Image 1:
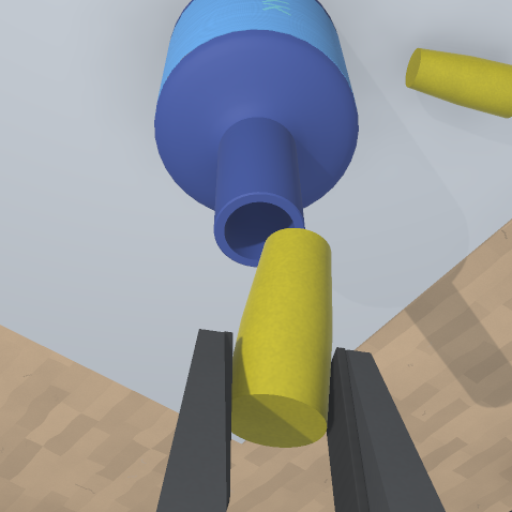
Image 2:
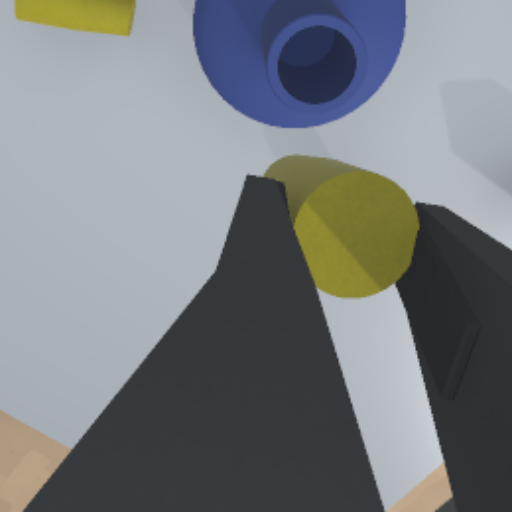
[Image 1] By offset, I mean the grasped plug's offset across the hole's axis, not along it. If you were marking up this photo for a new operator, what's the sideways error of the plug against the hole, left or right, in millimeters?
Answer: Right, 8.6 mm
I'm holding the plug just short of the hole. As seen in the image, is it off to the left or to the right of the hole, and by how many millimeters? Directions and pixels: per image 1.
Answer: To the right, 8.6 mm
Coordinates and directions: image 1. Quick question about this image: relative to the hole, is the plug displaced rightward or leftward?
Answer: It's displaced rightward.
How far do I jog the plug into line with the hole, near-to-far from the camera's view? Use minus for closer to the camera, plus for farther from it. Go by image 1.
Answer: +17.3 mm
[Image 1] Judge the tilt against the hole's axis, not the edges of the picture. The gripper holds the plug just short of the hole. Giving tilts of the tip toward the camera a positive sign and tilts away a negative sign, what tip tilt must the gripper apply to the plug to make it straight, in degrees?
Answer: -12°
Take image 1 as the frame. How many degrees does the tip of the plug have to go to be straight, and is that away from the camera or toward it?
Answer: 12°, away from the camera
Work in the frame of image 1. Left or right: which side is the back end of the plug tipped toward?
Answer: Left
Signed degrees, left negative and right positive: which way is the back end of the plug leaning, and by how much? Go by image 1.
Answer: -9°
